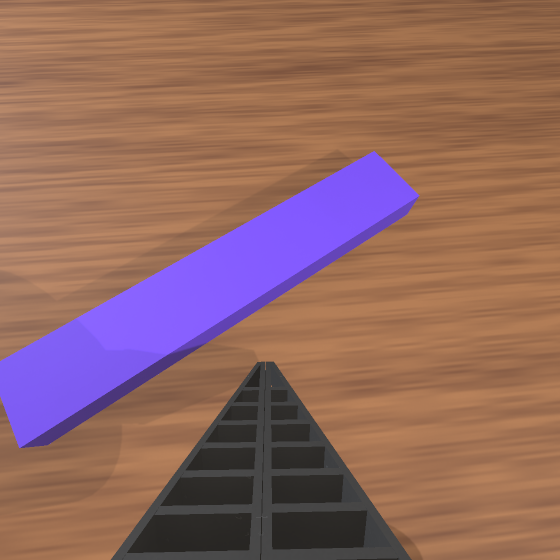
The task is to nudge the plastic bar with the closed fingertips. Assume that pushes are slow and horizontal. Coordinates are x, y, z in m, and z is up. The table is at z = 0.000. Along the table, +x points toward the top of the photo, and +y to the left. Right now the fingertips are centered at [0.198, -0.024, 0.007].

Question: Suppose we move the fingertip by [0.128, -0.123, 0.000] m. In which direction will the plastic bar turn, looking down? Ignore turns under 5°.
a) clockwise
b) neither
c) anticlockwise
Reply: b

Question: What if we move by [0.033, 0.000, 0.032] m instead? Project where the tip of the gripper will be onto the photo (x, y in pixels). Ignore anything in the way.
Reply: [266, 276]
